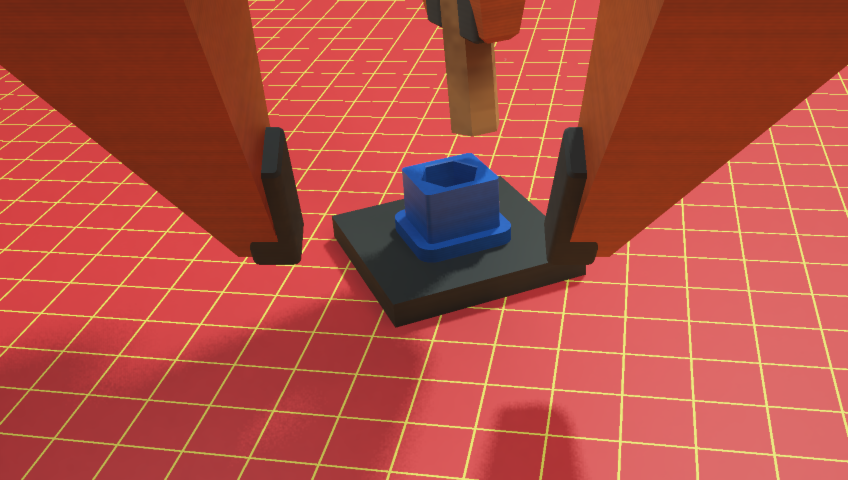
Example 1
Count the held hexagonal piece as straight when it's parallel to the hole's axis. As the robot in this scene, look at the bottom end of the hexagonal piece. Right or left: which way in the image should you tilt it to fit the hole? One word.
left
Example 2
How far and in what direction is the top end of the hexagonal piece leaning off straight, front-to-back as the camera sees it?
4.7° away from the camera
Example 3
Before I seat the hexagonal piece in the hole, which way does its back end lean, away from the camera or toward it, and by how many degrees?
Away from the camera, by 4.7 degrees.
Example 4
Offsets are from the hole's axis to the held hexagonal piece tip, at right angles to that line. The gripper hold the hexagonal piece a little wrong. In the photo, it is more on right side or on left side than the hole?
Right side
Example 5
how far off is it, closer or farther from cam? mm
farther, 5.6 mm
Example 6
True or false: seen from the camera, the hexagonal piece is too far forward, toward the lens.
False
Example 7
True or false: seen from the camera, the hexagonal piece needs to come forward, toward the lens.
True
